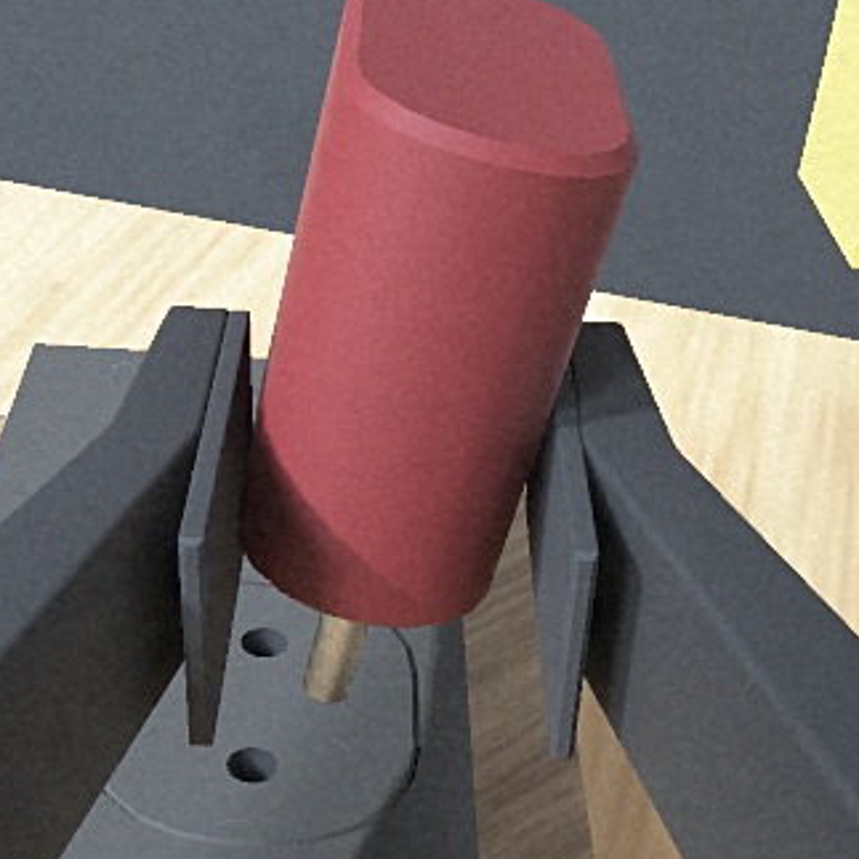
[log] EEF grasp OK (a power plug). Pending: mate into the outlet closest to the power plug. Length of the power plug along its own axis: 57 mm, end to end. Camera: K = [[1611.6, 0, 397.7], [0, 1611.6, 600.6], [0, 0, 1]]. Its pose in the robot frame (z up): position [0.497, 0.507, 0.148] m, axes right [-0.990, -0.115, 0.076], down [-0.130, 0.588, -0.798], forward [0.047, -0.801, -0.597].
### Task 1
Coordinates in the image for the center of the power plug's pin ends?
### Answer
(329, 627)
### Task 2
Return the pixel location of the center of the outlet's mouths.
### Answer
(258, 700)
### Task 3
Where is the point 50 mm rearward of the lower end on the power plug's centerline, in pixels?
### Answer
(466, 136)
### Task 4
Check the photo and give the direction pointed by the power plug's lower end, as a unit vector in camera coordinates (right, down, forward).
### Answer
[-0.24, 0.78, 0.58]
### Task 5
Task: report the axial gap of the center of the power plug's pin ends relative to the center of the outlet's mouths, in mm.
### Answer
10.9 mm
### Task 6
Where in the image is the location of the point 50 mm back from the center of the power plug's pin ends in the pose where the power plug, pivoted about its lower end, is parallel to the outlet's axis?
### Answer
(362, 121)
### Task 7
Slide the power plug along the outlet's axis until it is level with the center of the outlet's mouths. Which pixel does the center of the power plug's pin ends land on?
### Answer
(324, 713)
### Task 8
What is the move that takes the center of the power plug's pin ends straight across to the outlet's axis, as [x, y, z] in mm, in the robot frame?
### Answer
[6.8, -0.5, 0.0]
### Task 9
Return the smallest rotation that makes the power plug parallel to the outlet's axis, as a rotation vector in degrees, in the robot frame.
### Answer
[-1, 9, 0]
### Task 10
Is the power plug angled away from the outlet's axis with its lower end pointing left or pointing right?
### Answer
left
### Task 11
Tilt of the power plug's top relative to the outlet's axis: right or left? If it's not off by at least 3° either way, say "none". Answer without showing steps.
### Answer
right
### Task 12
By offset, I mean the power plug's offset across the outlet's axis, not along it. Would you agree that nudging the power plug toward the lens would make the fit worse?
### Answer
Yes
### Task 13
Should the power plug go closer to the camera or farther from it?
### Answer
Farther
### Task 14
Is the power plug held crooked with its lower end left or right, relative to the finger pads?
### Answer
left
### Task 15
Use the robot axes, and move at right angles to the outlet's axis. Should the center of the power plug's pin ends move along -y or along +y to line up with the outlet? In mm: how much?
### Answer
-y, 0.5 mm
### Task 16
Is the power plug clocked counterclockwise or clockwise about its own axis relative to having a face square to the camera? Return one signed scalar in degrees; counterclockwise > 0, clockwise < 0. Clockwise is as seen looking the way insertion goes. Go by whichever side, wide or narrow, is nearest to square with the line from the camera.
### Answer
7
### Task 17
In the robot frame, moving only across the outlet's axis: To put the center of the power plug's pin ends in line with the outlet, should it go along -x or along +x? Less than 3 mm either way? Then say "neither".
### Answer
+x
